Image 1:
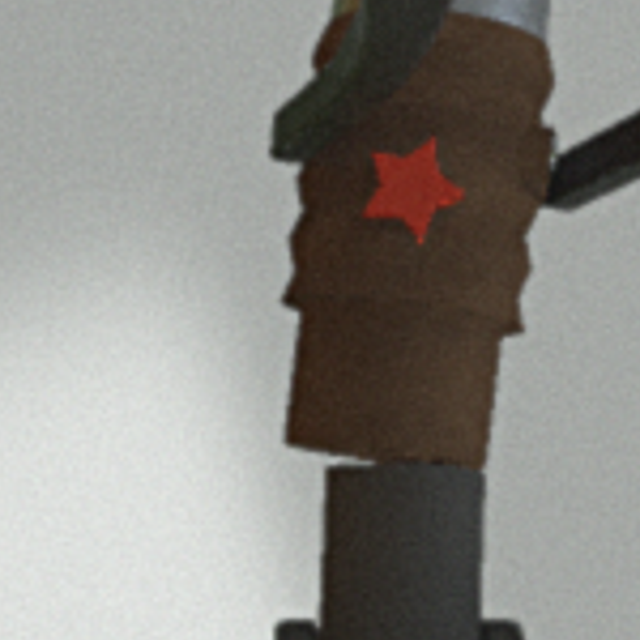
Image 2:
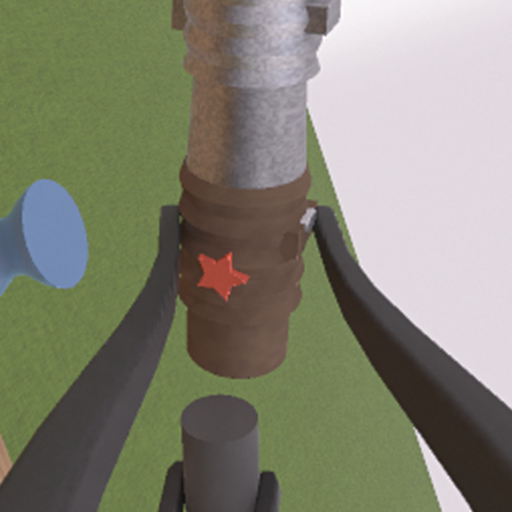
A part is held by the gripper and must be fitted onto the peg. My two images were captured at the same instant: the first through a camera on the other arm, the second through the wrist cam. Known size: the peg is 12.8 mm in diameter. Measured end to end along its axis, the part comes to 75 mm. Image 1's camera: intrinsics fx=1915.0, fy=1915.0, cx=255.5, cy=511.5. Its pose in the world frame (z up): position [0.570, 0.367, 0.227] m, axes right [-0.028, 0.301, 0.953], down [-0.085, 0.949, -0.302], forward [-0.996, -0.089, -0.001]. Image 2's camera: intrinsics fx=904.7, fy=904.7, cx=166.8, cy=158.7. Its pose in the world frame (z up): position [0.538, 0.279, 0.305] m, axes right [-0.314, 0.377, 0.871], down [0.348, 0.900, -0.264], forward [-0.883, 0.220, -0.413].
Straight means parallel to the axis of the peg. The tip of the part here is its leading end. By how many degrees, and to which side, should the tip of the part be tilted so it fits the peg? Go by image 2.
4° to the right

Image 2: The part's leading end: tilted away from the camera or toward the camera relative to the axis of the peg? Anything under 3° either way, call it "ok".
Away

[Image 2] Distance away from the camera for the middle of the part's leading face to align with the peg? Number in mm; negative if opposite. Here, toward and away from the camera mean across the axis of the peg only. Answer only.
-16
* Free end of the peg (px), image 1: [405, 471]
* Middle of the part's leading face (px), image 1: [383, 457]
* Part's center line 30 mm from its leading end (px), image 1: [426, 121]
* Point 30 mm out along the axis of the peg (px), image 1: [419, 101]
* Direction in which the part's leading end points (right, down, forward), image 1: [-0.13, 0.99, -0.02]
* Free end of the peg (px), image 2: [219, 417]
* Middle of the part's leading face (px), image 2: [236, 347]
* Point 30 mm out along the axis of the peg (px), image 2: [212, 253]
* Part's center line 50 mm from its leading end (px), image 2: [249, 87]
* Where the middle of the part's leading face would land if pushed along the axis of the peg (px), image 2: [236, 361]
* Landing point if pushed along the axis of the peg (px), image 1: [382, 490]
